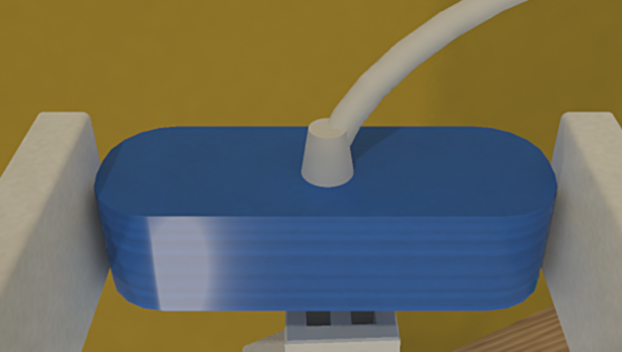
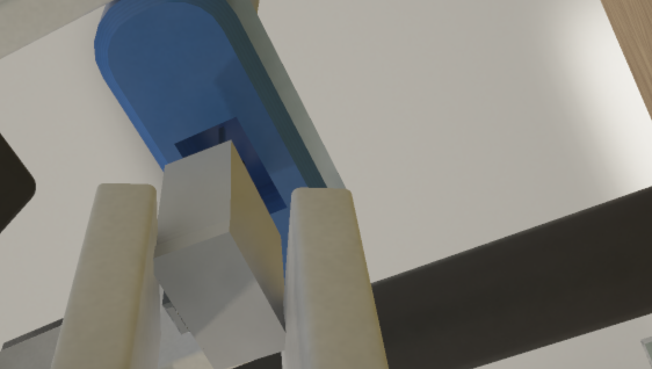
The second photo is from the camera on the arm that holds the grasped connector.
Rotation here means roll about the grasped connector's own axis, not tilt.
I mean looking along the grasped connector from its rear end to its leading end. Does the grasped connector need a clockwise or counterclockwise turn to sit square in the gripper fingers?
Clockwise

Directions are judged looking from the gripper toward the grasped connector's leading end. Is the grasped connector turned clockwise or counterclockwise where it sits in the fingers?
Counterclockwise

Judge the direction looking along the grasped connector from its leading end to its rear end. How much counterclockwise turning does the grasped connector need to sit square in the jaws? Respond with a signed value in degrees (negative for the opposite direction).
25

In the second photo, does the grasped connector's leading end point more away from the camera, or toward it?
Away
